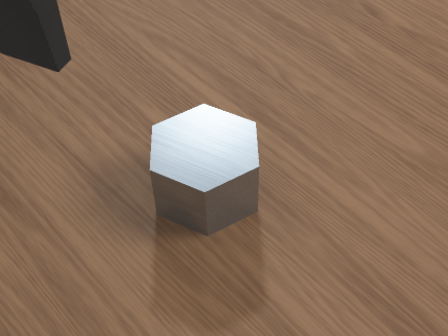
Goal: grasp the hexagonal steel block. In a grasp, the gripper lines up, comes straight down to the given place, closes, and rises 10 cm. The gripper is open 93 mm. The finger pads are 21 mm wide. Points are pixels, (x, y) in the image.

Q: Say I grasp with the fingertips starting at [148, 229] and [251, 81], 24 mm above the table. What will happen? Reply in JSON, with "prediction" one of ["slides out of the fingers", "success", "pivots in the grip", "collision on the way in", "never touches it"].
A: {"prediction": "success"}
